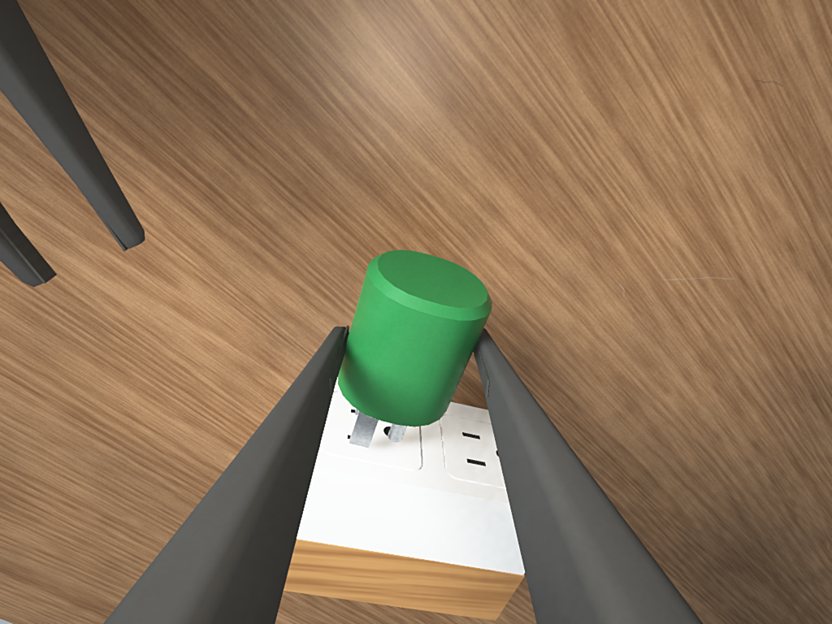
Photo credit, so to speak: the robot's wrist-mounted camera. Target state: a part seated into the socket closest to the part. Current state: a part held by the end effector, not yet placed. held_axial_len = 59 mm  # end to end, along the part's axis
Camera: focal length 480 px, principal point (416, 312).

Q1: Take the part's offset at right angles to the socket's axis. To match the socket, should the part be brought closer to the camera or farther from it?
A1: Farther

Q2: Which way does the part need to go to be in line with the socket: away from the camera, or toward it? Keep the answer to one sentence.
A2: It needs to go away from the camera.

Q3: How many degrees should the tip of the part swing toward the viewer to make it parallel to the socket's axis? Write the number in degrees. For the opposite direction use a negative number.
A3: 3

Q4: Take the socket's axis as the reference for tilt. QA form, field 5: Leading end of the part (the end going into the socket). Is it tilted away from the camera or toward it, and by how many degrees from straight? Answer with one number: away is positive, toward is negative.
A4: 3°

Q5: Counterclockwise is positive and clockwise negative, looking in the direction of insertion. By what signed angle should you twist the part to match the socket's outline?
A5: +3°

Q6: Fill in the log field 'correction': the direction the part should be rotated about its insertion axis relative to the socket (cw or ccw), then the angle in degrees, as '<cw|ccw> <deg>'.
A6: ccw 3

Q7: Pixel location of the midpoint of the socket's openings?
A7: (373, 428)

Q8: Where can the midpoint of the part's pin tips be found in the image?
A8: (376, 433)

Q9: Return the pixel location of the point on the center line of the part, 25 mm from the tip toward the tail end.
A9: (398, 374)

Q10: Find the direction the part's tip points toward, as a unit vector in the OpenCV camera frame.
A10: [-0.29, 0.82, 0.50]

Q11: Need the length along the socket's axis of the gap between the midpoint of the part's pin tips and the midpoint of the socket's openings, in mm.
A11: 3.7 mm

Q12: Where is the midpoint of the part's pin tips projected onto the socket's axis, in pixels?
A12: (376, 420)

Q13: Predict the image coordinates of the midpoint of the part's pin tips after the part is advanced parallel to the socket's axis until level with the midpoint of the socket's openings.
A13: (374, 441)

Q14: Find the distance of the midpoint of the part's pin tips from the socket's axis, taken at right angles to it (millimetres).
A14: 6.3 mm
